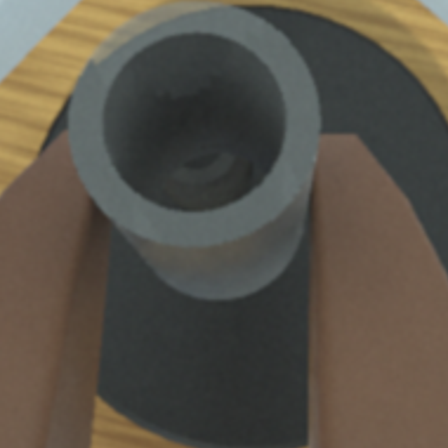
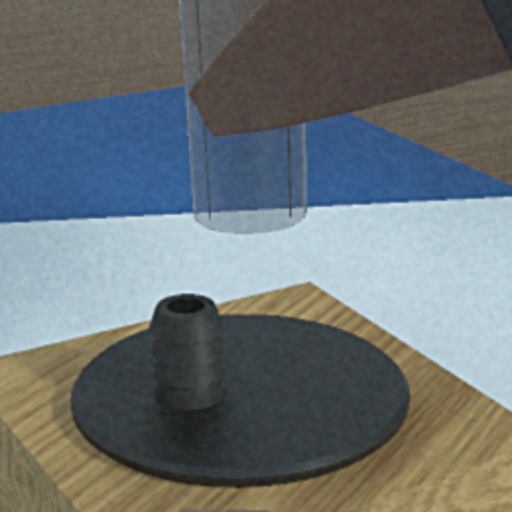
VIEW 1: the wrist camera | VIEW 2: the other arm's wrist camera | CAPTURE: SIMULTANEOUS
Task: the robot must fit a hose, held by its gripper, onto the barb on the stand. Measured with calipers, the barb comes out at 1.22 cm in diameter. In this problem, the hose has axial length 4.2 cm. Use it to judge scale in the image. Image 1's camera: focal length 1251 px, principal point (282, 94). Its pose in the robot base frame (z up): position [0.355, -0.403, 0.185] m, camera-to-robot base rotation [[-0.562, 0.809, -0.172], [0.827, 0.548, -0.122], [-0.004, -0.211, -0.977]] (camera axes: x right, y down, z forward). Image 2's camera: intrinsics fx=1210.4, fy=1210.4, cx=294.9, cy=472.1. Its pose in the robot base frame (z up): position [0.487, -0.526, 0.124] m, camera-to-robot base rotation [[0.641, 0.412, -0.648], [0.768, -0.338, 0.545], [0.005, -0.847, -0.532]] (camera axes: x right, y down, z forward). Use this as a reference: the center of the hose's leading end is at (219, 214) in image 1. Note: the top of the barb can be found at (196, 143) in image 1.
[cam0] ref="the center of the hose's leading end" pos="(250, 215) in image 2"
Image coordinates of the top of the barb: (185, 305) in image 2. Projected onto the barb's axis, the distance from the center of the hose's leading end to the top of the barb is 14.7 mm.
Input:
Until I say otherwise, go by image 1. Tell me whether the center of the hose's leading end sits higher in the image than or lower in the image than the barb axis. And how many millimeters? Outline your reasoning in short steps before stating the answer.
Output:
Lower end at (219, 214), barb at (196, 143)
Gap along the axis ≈ 14.7 mm
Pushed straight on, it lands at (226, 229)
Its miss has a component of 86.6 px toward the bottom of the picture
Scale that way ≈ 8.76 px/mm
Offset = 86.6 / 8.76 = 9.9 mm
=> 9.9 mm lower
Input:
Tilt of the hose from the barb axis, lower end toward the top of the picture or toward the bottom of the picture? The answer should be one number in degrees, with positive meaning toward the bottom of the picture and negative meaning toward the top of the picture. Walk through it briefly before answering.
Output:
Lower end at (219, 214)
30 mm back along its center line: (203, 156)
If it were straight, that would be at (198, 168)
The difference has a component of 12.6 px toward the top of the picture
At about 12.73 px/mm, that's 12.6 / 12.73 = 1.0 mm
Its top leans asin(1.0 / 30) = 2° that way, so its lower end points toward the bottom of the picture
=> 2
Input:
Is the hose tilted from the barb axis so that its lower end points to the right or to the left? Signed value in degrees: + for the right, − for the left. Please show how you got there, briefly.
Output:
Lower end at (219, 214)
30 mm back along its center line: (203, 156)
If it were straight, that would be at (198, 168)
The difference has a component of 5.6 px to the right
At about 12.87 px/mm, that's 5.6 / 12.87 = 0.4 mm
Its top leans asin(0.4 / 30) = 1° that way, so its lower end points to the left
=> -1
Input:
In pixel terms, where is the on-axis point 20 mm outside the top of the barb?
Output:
(181, 107)
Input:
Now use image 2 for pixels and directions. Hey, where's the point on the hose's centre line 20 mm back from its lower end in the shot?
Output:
(244, 81)
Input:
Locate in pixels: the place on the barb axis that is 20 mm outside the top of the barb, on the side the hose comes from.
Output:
(180, 182)
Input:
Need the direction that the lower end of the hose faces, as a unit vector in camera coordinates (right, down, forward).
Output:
[0.02, 0.86, 0.51]
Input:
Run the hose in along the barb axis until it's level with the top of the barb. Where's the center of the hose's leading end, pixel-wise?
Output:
(251, 304)
